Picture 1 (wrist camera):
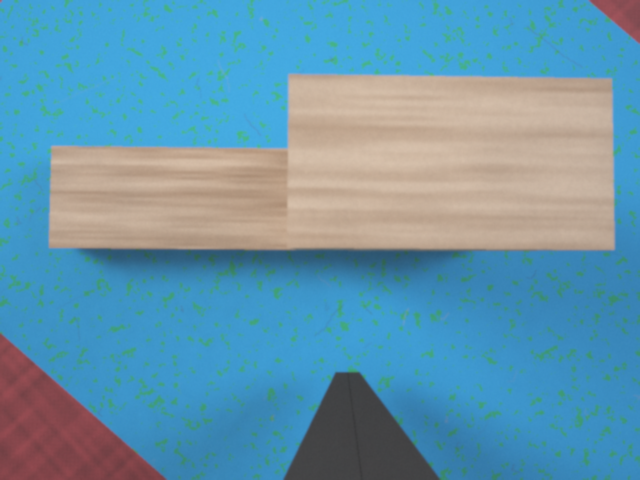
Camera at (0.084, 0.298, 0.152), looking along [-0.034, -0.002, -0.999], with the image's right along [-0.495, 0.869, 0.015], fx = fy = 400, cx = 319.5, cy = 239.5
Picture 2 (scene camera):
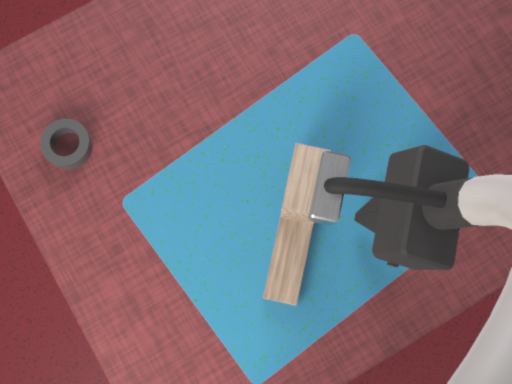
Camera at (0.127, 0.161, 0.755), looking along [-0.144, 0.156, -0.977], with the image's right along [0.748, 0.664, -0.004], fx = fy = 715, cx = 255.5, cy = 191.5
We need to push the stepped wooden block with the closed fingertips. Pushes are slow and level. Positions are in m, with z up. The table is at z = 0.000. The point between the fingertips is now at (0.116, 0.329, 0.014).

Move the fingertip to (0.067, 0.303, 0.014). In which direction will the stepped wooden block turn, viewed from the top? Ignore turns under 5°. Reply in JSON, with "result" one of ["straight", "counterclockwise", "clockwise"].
{"result": "straight"}
